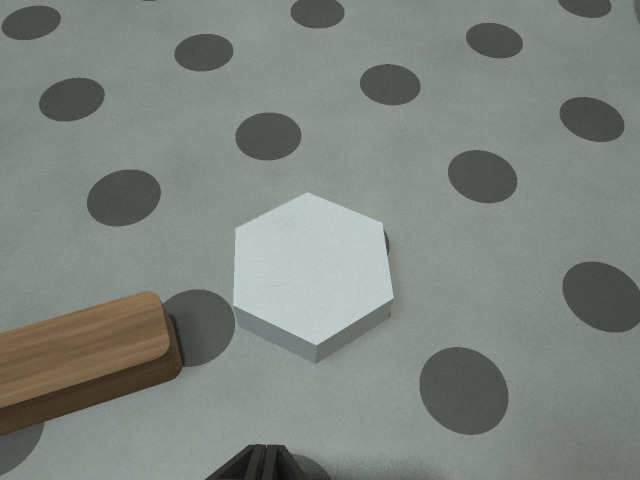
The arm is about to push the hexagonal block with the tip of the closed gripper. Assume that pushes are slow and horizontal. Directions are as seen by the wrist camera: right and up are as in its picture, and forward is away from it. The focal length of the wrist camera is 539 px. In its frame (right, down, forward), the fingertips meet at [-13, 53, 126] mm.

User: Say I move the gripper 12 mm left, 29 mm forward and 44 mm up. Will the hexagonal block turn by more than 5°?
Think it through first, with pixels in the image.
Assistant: The push goes from [266, 468] to [236, 272].
In the image, it goes mostly up.
The center of mass is at [311, 273].
The push's line passes left of the center of mass.
Pushing up, left of the center of mass, turns it clockwise.
Answer: Yes.
